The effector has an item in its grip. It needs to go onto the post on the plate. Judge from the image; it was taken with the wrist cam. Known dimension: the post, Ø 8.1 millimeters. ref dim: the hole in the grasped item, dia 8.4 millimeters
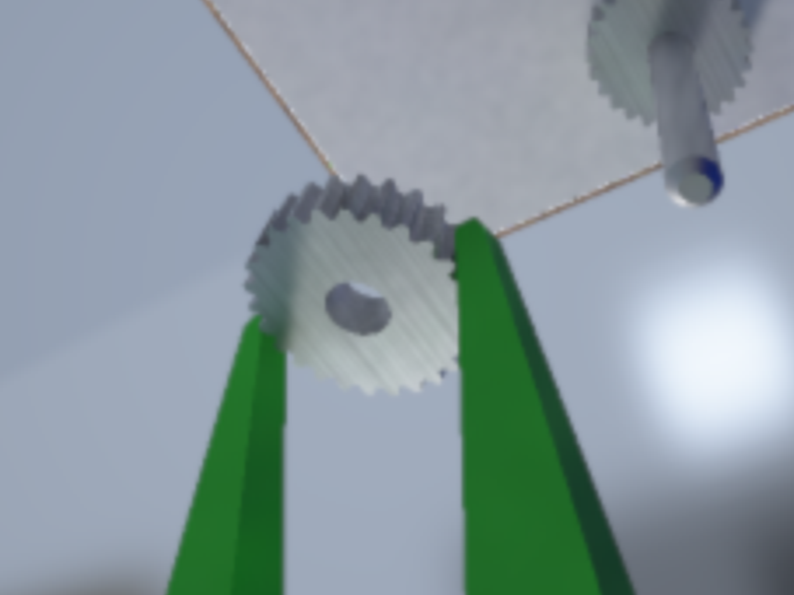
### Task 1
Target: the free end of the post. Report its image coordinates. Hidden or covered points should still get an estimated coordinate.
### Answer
(695, 188)
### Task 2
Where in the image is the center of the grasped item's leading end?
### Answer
(372, 272)
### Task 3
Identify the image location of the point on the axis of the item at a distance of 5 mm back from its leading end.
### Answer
(362, 296)
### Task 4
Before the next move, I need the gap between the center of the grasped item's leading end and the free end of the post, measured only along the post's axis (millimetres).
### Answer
13.4 mm
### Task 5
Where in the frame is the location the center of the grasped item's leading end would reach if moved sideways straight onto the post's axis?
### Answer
(705, 245)
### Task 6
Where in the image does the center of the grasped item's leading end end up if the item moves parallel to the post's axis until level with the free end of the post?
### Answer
(391, 215)
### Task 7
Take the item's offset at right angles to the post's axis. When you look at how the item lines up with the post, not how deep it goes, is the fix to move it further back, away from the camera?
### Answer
No
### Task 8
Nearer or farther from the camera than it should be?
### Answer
farther
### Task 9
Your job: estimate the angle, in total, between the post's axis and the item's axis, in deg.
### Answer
5°
